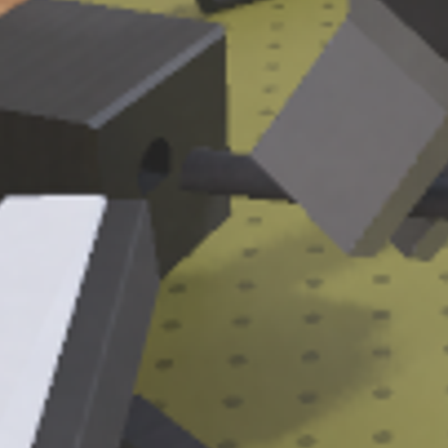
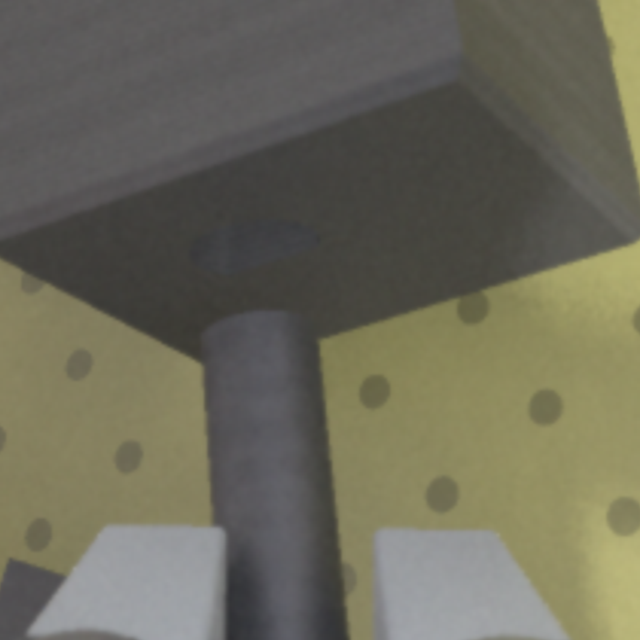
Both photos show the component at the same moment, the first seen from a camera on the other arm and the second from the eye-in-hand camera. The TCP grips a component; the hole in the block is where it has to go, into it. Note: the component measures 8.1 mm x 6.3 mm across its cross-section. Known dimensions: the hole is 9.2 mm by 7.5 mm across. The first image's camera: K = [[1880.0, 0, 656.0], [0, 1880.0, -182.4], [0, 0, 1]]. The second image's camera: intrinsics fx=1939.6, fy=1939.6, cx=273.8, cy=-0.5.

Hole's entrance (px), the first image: [155, 168]
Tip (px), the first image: [193, 176]
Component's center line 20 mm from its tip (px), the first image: [318, 189]
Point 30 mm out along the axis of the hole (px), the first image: [340, 202]
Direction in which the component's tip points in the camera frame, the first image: [-0.96, -0.05, 0.28]
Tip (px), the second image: [259, 337]
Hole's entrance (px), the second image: [254, 248]
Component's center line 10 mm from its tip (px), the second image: [271, 477]
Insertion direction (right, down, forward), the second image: [-0.10, -0.85, 0.52]
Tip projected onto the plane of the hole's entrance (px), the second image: [249, 248]
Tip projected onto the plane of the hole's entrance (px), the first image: [154, 168]

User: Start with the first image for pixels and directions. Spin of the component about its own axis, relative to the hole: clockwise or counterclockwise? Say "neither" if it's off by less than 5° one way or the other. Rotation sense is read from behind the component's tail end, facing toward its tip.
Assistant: Clockwise

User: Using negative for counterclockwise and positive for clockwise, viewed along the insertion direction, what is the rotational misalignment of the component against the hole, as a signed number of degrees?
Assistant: +29°

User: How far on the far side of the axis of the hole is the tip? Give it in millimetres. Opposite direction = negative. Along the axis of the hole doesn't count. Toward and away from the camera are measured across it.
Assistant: -0.3

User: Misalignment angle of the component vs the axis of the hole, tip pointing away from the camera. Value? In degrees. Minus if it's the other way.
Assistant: 1

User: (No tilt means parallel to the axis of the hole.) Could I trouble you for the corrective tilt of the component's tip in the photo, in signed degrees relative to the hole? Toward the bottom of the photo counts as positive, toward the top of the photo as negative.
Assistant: -4°

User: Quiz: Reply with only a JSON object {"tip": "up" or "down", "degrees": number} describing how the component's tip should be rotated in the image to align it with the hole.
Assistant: {"tip": "up", "degrees": 4}

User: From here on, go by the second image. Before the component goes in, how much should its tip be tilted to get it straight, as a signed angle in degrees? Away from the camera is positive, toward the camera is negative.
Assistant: -4°

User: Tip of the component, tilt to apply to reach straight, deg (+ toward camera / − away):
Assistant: 4°
